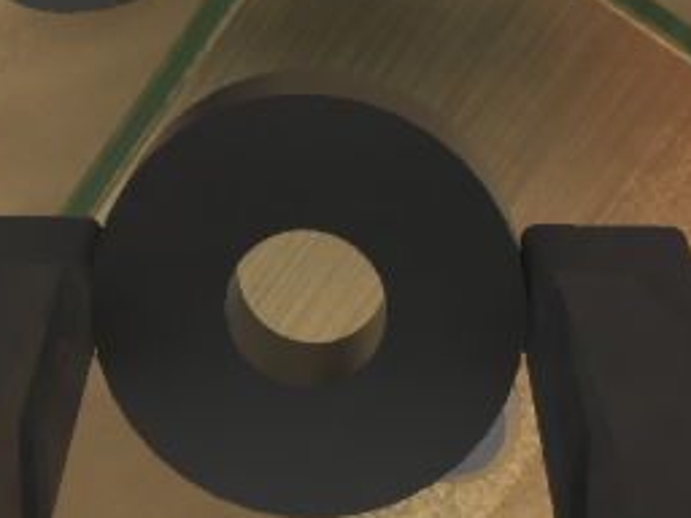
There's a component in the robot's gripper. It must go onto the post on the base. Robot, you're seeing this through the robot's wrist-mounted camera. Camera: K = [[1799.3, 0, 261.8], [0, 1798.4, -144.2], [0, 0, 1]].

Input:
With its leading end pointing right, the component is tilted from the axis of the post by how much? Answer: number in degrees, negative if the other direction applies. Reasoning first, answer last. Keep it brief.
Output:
Leading end at (312, 269)
10 mm back along its center line: (302, 326)
If it were straight, that would be at (306, 324)
The difference has a component of 4.1 px left
At about 17.56 px/mm, that's 4.1 / 17.56 = 0.2 mm
Its rear end leans asin(0.2 / 10) = 1° that way, so its leading end points right
Final answer: 1
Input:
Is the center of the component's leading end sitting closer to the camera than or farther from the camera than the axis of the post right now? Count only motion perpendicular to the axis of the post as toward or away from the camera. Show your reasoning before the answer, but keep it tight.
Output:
Leading end at (312, 269), post at (453, 425)
Gap along the axis ≈ 1.4 mm
Pushed straight on, it lands at (313, 262)
Its miss has a component of 161.5 px closer to the camera
Scale that way ≈ 15.37 px/mm
Offset = 161.5 / 15.37 = 10.5 mm
Final answer: Closer
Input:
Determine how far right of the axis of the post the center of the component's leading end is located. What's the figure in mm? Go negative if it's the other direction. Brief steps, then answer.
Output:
Leading end at (312, 269), post at (453, 425)
Gap along the axis ≈ 1.4 mm
Pushed straight on, it lands at (313, 262)
Its miss has a component of 138.0 px left
Scale that way ≈ 15.84 px/mm
Offset = 138.0 / 15.84 = 8.7 mm
Final answer: -8.7
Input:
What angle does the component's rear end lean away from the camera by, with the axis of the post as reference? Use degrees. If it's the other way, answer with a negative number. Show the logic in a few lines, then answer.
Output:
If it were straight, the component would be seen about 18° from end-on
It's seen about 19° from end-on
Its rear end leans 19 - 18 = 1° farther from the camera, so its leading end points closer to the camera
Final answer: 1
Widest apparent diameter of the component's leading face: 412 px
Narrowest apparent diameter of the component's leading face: 395 px
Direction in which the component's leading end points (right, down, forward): [0.09, -0.10, 0.99]
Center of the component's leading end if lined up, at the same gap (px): (454, 434)
